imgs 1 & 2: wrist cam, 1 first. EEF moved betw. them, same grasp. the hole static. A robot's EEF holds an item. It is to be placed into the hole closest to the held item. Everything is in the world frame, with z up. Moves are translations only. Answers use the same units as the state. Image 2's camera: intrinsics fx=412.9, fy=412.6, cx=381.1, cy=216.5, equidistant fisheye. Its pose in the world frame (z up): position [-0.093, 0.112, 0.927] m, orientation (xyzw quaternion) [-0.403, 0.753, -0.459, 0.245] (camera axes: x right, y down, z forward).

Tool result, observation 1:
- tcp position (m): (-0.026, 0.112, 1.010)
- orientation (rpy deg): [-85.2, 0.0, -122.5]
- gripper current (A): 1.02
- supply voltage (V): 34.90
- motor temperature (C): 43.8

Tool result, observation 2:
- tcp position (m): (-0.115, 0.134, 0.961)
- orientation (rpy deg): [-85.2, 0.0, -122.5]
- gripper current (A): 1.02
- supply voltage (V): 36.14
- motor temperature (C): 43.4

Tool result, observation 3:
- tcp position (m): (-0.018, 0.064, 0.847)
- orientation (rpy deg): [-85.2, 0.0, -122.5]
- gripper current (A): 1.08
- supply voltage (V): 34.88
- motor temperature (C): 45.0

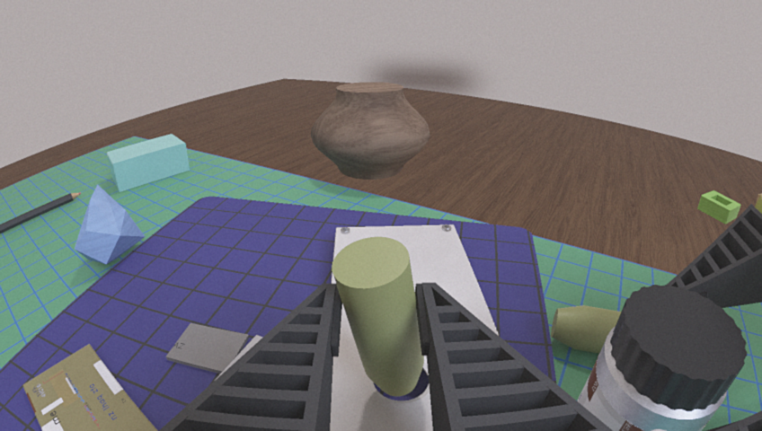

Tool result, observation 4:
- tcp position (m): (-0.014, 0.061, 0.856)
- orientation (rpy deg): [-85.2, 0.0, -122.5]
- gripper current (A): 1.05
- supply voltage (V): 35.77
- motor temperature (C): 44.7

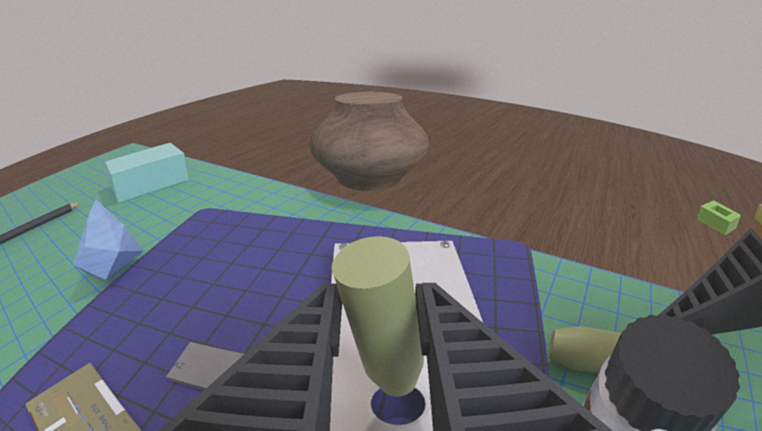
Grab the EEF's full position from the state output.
(-0.014, 0.061, 0.856)
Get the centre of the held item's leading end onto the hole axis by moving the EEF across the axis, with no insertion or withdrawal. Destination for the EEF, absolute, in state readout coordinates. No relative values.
(-0.015, 0.061, 0.856)
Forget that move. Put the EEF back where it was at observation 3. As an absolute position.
(-0.018, 0.064, 0.847)
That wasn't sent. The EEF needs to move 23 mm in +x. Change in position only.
(0.023, 0.000, 0.000)
